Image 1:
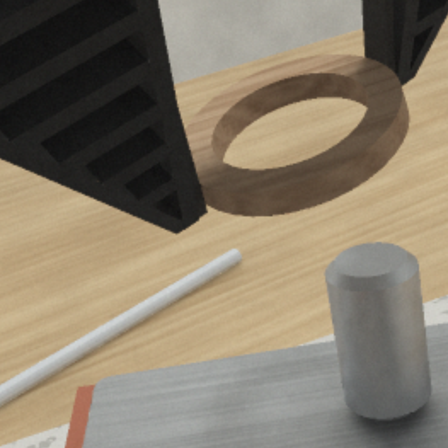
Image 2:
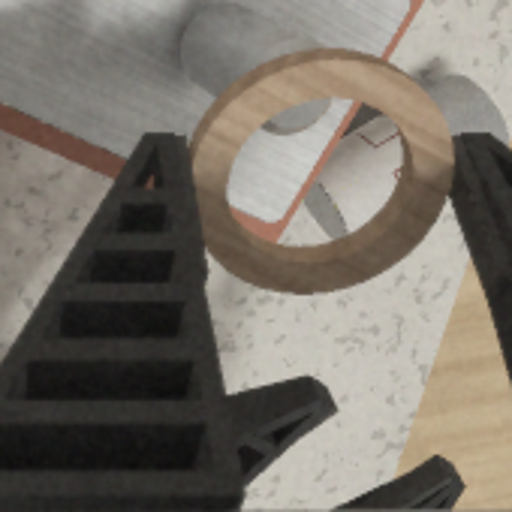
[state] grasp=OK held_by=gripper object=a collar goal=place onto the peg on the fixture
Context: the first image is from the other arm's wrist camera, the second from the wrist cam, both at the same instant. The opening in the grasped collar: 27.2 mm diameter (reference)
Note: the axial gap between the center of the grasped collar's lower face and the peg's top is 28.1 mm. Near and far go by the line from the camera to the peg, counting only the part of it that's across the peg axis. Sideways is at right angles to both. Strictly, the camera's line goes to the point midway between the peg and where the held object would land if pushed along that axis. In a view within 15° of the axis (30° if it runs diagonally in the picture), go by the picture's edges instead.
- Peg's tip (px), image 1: x=370, y=259
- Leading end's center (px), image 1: x=298, y=143
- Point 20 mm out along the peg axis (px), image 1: x=357, y=161
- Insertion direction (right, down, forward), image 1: [0.09, 0.84, 0.53]
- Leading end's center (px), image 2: x=311, y=168
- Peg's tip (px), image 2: x=298, y=90
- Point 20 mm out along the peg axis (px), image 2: x=360, y=126
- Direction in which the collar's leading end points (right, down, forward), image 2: [0.00, -0.46, 0.89]
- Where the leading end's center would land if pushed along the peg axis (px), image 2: x=229, y=112
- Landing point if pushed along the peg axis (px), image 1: x=322, y=288
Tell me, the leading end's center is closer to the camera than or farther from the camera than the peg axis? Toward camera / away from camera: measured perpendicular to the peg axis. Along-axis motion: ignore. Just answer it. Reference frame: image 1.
Closer
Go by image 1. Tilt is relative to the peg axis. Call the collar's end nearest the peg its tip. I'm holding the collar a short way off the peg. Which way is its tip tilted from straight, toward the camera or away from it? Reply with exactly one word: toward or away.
away
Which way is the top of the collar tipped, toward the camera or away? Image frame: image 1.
toward
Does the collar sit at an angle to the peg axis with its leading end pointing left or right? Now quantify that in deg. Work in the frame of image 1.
Right, 10.0°
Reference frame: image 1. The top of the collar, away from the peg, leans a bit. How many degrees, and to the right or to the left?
10.0° to the left
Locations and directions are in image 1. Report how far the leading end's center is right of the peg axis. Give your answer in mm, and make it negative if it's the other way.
-10
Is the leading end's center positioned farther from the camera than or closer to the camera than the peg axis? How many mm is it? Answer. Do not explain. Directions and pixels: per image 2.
Closer, 9 mm
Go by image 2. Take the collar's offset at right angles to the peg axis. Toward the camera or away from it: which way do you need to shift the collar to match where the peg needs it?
Away
